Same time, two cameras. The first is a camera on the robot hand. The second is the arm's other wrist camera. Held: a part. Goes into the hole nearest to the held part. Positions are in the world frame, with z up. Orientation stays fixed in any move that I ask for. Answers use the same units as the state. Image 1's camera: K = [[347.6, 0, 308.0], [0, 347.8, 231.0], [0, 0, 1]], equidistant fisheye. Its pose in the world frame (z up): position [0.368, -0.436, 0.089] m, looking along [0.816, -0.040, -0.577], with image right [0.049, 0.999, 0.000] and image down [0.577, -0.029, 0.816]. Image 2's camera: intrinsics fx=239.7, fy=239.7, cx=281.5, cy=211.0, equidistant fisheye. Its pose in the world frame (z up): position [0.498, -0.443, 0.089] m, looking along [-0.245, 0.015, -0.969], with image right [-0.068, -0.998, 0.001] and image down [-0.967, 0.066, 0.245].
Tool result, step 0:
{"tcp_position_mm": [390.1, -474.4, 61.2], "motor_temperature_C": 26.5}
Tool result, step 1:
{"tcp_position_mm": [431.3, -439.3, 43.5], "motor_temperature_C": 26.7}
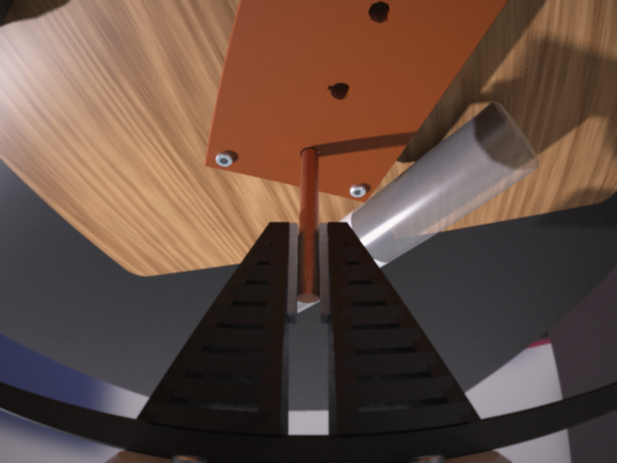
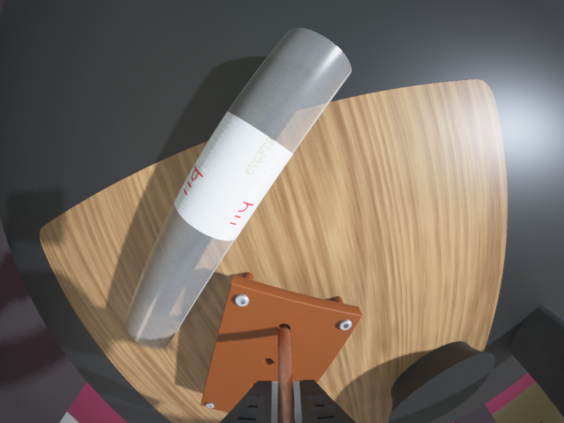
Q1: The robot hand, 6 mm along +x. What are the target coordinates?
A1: [437.3, -439.3, 43.5]
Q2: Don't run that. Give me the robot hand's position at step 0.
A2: [390.1, -474.4, 61.2]
